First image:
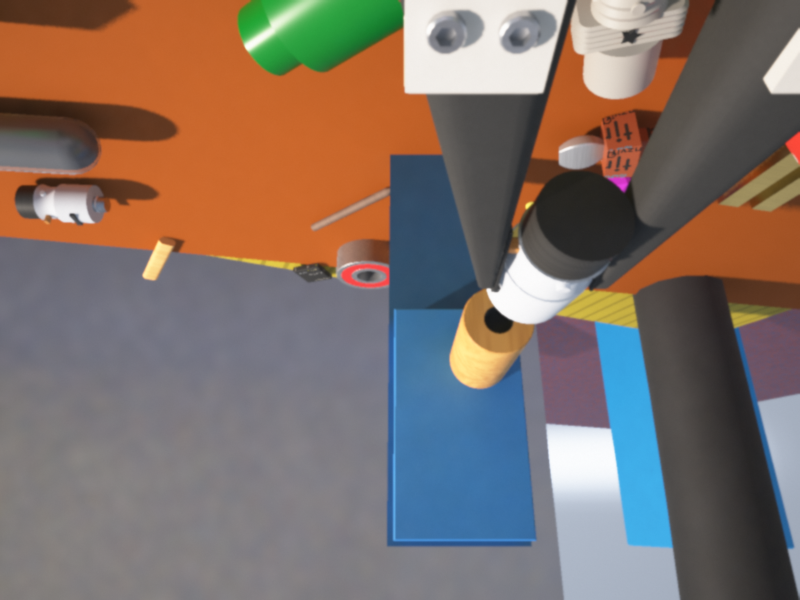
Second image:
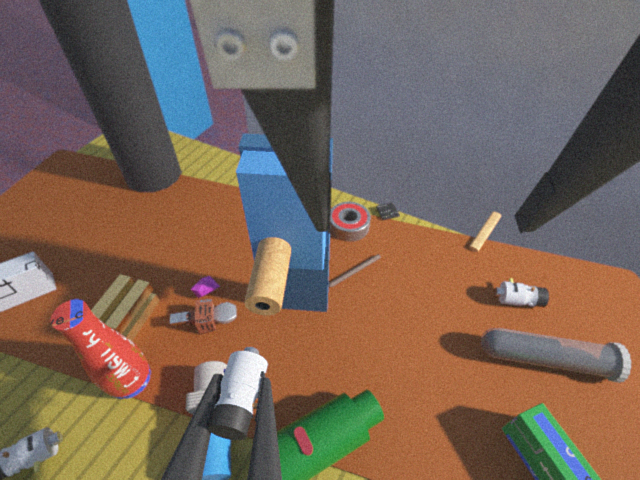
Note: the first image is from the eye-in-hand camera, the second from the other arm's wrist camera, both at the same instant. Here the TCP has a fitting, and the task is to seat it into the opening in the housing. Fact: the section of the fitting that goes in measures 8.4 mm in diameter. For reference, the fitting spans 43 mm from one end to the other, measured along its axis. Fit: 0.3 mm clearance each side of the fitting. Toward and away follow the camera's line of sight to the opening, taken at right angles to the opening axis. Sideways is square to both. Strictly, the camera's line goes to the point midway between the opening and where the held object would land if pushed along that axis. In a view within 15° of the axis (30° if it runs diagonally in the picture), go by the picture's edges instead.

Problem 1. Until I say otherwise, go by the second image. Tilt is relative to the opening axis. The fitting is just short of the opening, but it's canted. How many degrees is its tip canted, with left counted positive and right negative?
-4°

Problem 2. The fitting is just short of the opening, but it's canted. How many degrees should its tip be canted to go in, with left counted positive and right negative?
+4°

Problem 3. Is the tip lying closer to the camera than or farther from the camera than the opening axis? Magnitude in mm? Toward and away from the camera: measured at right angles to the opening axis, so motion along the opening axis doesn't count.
3.4 mm closer

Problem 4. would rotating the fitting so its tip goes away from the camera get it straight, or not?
no

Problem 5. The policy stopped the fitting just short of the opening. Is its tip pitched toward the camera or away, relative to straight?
Its tip is pitched away from the camera.

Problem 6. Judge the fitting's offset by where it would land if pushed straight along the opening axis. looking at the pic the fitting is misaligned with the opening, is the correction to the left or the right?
to the right

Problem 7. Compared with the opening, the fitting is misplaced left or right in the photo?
Left
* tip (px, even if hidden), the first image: [520, 291]
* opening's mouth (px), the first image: [498, 319]
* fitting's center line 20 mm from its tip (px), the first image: [545, 262]
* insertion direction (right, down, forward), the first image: [0.00, 0.38, 0.93]
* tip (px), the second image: [251, 350]
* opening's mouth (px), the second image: [262, 306]
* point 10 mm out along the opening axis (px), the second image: [259, 320]
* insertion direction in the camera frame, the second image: [0.08, -0.75, 0.65]
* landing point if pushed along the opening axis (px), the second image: [261, 303]
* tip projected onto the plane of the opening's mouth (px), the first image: [499, 330]
